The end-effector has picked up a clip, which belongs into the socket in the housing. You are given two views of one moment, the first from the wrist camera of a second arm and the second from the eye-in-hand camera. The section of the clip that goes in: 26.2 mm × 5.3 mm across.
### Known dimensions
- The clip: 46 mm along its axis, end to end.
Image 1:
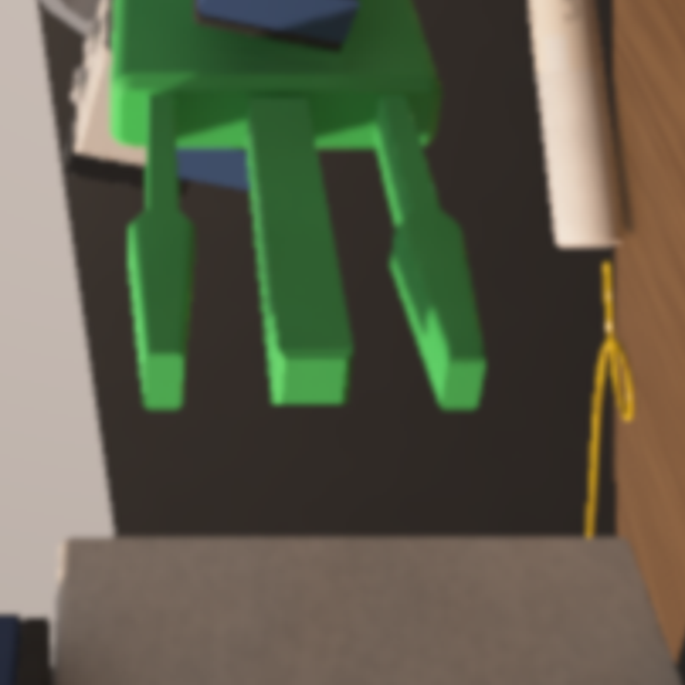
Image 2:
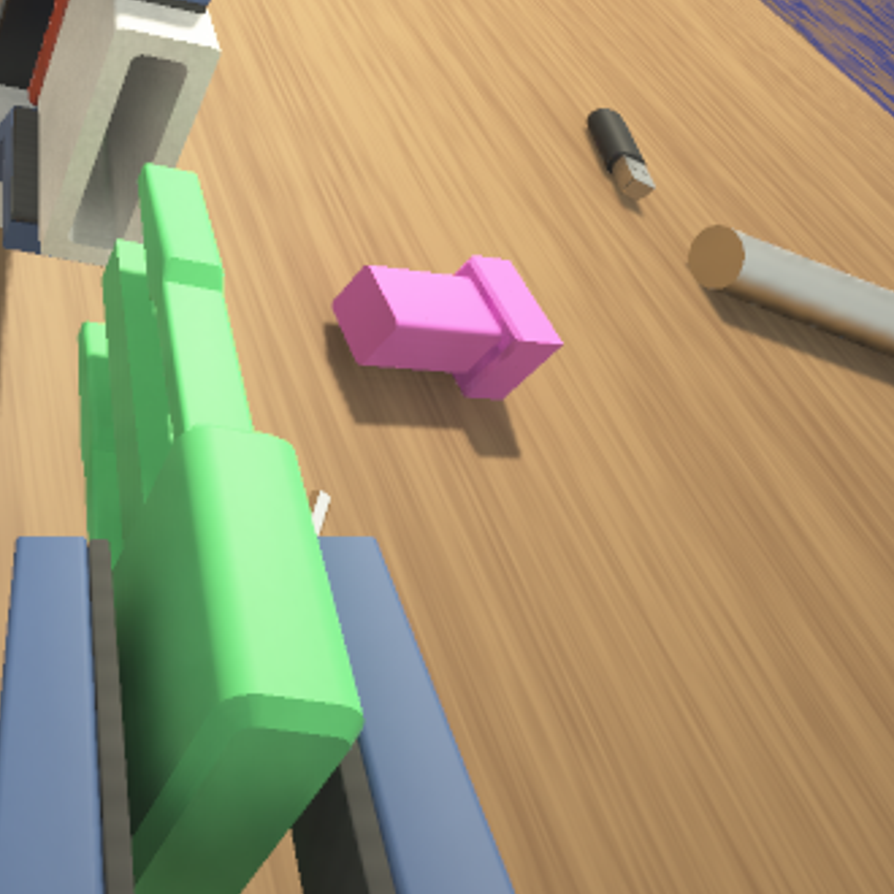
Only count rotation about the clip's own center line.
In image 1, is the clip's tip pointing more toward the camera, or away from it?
Toward

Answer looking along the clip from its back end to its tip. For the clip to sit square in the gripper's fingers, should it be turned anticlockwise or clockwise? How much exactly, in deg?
13.1° anticlockwise

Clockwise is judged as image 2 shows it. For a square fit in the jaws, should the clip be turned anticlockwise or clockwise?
Anticlockwise
